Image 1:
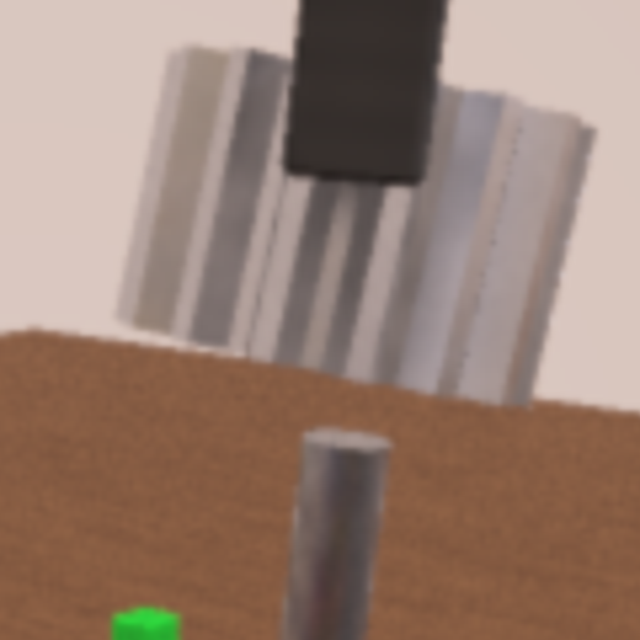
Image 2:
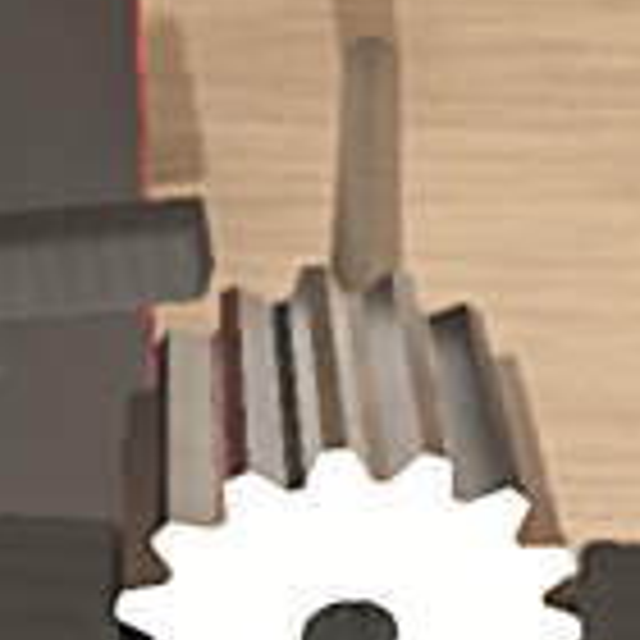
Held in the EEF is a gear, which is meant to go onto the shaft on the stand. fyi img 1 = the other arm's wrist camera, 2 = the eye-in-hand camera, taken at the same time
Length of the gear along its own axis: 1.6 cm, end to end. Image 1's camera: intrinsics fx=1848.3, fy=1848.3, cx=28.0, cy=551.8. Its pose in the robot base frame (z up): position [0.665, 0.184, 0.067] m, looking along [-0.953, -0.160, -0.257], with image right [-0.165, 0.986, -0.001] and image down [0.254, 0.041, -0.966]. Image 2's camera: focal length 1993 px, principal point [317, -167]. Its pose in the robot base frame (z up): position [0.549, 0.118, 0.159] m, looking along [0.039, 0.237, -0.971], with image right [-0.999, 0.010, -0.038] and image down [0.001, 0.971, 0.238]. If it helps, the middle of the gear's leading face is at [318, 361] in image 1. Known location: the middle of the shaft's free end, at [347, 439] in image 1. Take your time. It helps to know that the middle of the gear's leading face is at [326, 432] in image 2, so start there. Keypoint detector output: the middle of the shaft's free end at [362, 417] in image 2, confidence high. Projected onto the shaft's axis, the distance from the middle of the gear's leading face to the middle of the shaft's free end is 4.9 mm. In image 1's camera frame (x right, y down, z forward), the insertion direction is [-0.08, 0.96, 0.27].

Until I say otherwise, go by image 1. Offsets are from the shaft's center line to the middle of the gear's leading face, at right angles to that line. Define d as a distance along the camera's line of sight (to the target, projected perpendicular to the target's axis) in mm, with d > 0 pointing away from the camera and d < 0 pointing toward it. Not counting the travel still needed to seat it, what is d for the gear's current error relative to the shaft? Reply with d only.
-2.1

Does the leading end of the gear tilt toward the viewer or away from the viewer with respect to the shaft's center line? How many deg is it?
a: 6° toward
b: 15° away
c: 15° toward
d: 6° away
a

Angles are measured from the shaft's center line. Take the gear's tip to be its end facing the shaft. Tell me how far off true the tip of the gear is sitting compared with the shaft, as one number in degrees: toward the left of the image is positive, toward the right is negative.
6°

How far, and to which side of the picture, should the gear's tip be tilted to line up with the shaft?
6° to the right

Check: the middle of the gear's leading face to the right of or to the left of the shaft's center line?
left
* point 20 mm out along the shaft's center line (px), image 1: [389, 107]
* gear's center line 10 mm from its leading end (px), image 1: [356, 195]
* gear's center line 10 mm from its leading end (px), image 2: [340, 552]
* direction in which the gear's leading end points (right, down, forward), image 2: [-0.07, -0.41, 0.91]
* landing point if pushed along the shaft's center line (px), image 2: [329, 386]
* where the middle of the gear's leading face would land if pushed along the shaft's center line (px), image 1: [309, 442]

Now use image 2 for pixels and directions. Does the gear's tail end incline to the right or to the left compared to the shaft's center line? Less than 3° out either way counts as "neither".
right
